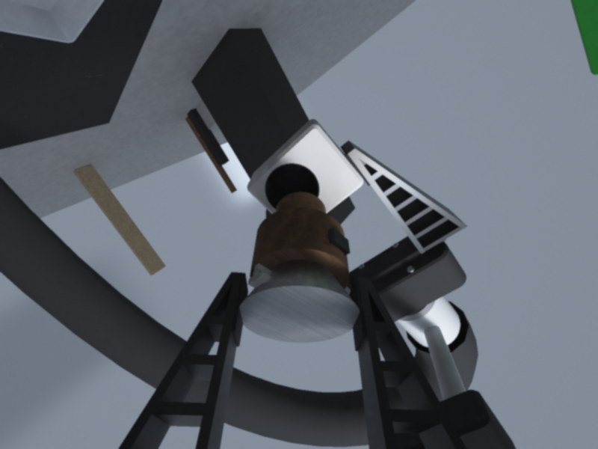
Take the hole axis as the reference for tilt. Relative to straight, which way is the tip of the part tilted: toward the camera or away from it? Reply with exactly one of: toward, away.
toward

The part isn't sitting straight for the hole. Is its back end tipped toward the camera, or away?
Away

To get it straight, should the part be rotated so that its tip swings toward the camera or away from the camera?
Away from the camera

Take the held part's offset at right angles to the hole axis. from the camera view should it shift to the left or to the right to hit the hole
to the left

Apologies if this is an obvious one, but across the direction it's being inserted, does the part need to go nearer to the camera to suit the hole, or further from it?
nearer
